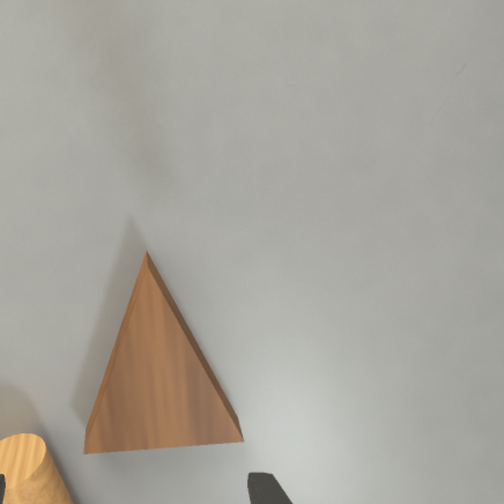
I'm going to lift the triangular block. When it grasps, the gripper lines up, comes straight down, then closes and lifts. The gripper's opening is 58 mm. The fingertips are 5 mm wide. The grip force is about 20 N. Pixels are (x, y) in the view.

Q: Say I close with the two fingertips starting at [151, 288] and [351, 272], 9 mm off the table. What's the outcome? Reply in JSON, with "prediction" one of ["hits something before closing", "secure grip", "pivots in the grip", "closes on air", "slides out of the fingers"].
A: {"prediction": "hits something before closing"}
